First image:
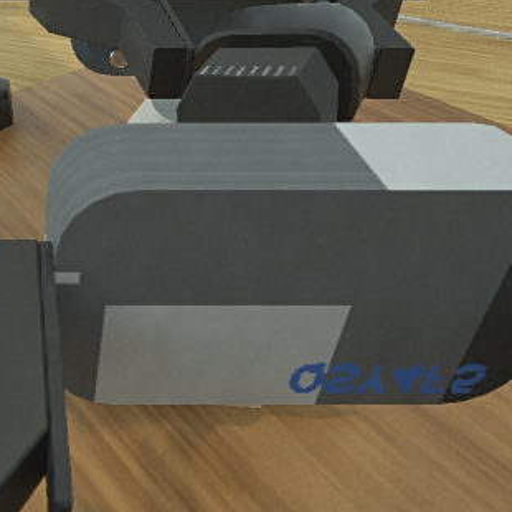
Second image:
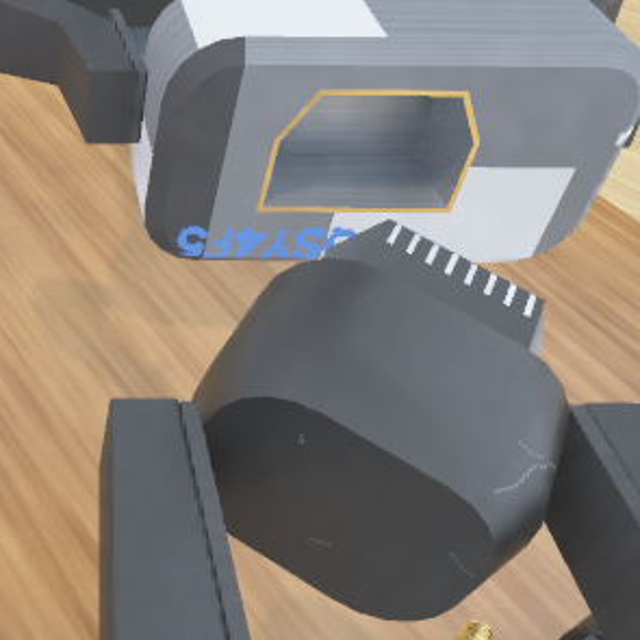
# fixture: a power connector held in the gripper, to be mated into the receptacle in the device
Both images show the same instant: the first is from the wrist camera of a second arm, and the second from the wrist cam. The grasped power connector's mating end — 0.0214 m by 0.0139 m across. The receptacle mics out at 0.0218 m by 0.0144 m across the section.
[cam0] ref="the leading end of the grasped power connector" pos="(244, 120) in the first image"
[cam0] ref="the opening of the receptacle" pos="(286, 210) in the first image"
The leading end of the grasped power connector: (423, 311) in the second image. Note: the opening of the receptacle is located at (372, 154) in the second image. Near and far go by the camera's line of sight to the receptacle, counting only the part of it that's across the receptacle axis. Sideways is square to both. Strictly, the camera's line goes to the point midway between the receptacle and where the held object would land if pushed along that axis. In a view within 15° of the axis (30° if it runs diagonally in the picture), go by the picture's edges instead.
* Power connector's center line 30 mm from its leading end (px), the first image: (295, 50)
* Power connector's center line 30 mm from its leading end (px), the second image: (329, 510)
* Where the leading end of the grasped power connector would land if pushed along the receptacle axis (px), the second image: (348, 162)
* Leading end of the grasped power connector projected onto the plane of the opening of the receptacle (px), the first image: (303, 218)
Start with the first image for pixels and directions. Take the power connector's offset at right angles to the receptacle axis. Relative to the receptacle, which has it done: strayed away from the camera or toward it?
away
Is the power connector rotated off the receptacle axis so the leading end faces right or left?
Left
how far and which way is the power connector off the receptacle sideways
1 mm right
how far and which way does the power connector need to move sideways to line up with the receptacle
1 mm left
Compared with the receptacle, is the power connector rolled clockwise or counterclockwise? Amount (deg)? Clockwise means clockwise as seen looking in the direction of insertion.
Clockwise, 13 degrees
